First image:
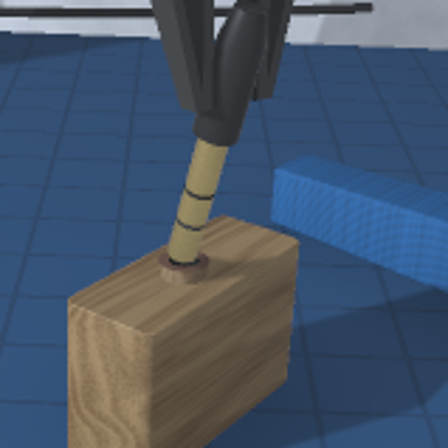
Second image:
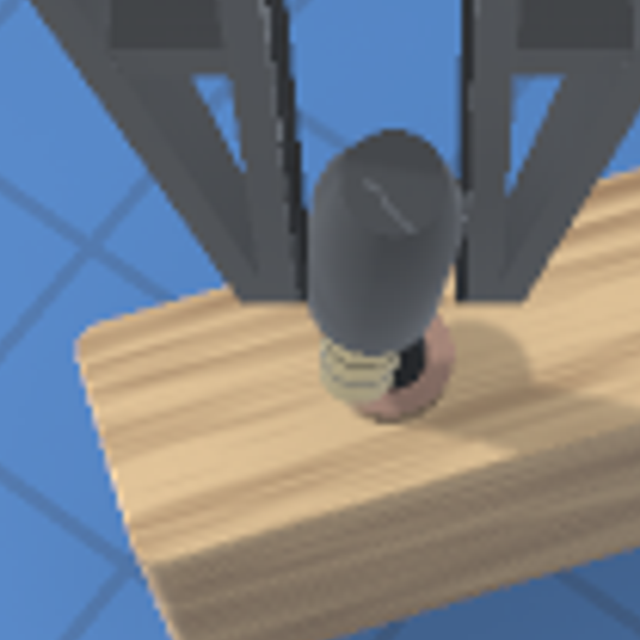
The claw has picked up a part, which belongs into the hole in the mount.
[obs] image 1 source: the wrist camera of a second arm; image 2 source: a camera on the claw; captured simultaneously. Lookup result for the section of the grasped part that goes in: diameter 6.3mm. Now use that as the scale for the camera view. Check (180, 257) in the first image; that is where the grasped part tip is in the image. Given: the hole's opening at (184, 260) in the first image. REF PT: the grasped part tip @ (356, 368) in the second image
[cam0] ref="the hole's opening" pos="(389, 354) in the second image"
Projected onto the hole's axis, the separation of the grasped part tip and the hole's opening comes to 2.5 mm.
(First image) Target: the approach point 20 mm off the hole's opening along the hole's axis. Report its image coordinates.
(188, 173)
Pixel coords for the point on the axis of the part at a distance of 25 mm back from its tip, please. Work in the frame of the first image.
(209, 155)
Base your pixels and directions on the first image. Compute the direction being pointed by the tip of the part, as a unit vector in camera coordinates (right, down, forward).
[-0.23, 0.80, 0.55]
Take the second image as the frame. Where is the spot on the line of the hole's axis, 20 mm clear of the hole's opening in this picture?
(384, 248)
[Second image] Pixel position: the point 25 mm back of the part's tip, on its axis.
(369, 304)
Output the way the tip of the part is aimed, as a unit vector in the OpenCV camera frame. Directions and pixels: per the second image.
[-0.07, 0.06, 1.00]
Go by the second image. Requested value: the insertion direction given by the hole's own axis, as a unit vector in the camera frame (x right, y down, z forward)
[0.00, 0.27, 0.96]
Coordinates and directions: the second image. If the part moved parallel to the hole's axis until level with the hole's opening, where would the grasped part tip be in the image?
(357, 380)
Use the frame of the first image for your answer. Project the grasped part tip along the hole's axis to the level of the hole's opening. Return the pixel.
(180, 267)
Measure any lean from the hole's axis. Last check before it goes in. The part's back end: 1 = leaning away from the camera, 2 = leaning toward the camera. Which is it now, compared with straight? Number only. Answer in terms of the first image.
2
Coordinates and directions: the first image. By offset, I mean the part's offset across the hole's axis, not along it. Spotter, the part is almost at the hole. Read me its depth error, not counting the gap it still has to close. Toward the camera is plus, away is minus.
+3.6 mm
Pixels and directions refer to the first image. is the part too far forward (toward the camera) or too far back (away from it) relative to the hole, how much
too far forward, 3.6 mm
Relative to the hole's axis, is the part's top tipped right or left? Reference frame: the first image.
Right
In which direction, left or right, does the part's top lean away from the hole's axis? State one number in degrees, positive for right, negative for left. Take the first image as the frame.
11
